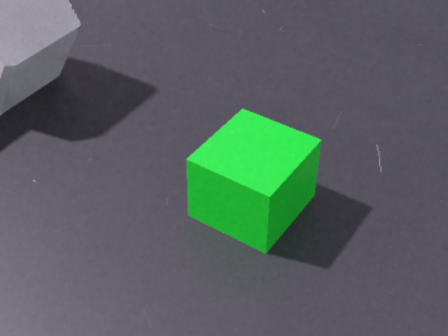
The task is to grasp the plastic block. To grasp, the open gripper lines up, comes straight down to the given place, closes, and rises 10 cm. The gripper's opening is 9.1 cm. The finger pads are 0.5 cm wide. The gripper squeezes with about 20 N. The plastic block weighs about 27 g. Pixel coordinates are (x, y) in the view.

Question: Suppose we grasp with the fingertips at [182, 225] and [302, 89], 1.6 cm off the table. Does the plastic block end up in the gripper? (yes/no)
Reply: yes
